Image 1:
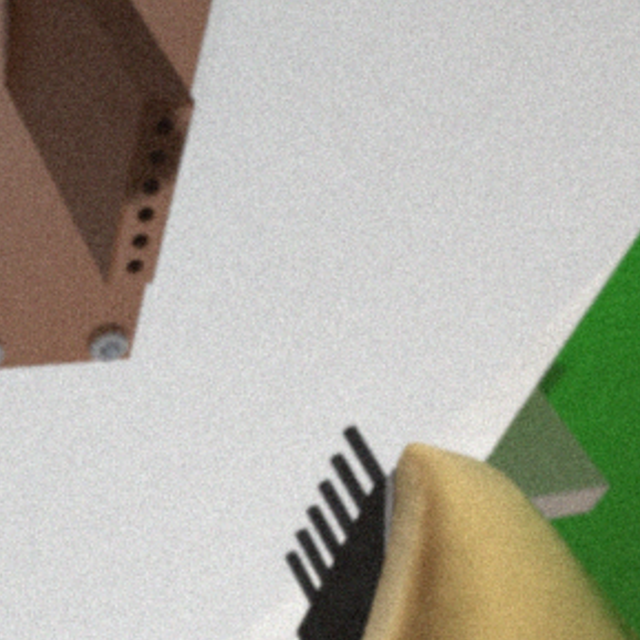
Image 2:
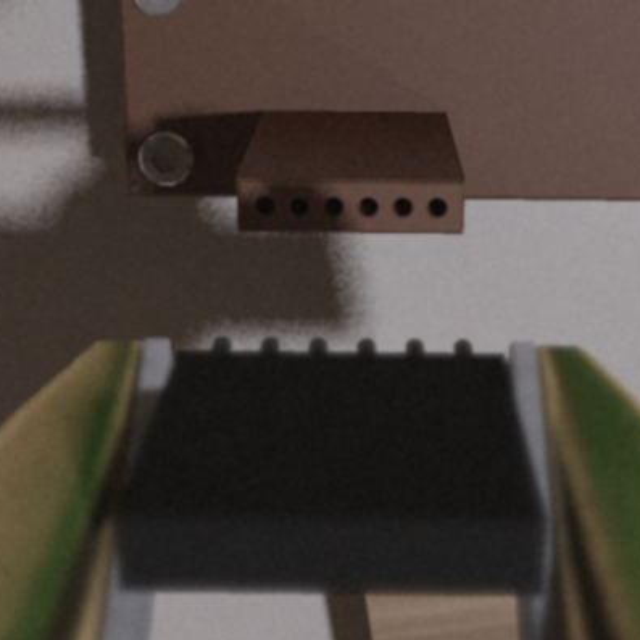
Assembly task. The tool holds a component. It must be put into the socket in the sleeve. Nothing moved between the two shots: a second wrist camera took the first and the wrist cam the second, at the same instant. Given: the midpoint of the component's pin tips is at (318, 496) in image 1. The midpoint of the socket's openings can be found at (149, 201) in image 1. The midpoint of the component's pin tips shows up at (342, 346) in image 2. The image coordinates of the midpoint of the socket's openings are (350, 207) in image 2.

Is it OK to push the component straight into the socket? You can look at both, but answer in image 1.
Yes. It's lined up and straight, so slide it straight in.
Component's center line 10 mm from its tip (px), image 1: (367, 584)
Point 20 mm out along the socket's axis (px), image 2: (347, 263)
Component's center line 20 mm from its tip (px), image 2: (335, 461)
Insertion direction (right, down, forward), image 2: [0.01, -0.36, 0.93]
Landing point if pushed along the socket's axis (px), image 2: (350, 205)
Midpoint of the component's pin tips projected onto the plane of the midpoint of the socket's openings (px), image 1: (150, 201)
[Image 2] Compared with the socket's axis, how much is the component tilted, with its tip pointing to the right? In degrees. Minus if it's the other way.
0
